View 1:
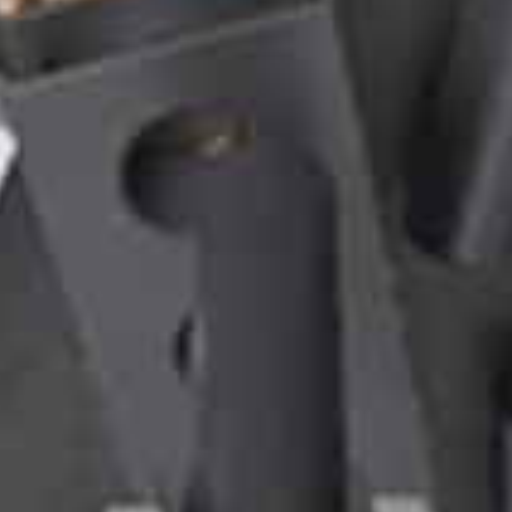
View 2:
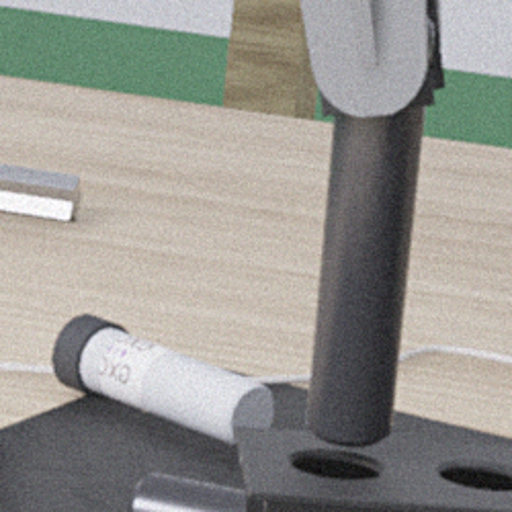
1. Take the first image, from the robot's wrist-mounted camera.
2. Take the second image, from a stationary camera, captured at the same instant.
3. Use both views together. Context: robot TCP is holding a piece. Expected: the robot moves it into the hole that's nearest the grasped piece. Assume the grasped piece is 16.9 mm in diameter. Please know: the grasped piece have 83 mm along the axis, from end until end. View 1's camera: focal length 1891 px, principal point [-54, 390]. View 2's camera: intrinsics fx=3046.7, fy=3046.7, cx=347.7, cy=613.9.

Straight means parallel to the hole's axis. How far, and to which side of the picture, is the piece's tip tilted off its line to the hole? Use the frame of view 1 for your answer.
7° to the right
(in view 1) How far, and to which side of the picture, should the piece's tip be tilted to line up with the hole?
7° to the left
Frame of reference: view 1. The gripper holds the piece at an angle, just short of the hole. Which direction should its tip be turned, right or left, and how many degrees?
Left, 7 degrees
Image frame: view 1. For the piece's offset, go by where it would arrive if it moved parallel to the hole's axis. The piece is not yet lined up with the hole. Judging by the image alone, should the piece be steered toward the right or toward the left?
Toward the left
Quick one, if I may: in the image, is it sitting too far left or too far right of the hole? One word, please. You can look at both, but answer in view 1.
right
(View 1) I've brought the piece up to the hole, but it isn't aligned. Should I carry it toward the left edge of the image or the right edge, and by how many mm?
The left edge, 8.8 mm
